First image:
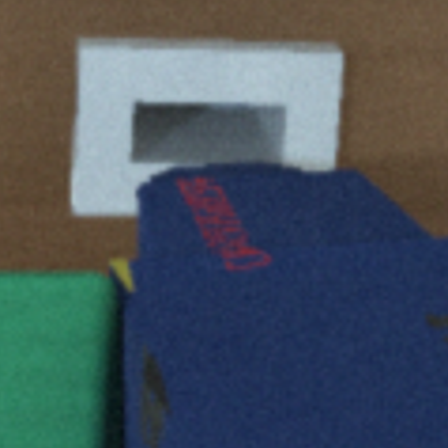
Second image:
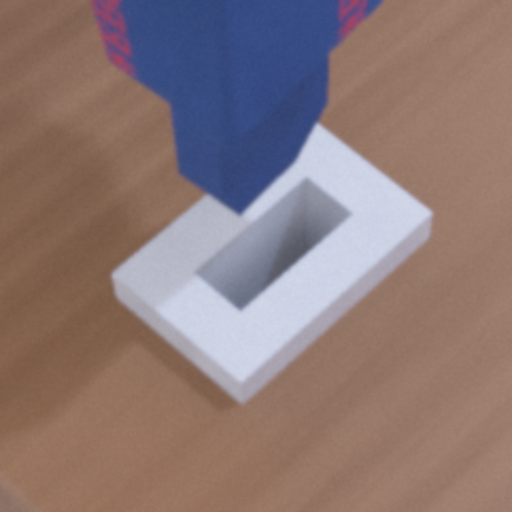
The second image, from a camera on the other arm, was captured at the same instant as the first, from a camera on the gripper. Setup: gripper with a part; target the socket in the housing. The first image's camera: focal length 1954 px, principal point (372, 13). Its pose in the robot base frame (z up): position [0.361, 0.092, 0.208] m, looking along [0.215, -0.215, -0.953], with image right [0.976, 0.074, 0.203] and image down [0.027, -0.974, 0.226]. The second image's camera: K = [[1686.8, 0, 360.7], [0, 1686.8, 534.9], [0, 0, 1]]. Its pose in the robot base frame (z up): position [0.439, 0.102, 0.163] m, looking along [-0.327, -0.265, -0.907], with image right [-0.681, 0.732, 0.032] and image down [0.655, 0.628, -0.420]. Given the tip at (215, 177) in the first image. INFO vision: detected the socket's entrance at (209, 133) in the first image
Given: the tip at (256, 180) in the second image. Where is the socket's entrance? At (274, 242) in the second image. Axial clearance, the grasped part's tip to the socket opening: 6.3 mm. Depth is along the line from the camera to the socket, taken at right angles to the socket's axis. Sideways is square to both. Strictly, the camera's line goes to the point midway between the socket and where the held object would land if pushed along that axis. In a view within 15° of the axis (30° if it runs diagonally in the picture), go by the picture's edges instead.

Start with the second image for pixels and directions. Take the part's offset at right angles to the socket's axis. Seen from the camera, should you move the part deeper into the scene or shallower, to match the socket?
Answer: Shallower
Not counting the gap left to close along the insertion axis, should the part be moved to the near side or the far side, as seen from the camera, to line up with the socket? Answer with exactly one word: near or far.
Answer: near
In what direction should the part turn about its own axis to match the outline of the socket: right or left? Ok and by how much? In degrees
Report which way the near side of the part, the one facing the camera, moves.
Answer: 4° left
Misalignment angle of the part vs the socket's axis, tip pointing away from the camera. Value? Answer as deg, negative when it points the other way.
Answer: 1
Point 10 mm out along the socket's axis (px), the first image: (224, 168)
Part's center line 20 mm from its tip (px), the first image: (255, 259)
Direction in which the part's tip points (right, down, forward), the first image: [-0.22, -0.22, 0.95]
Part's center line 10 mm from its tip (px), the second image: (252, 99)
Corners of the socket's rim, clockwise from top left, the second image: (193, 272), (306, 176), (353, 213), (240, 312)
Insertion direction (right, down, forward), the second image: [-0.03, 0.42, 0.91]
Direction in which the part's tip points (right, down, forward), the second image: [-0.02, 0.40, 0.92]
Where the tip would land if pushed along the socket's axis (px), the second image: (258, 227)
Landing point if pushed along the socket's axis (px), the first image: (206, 155)
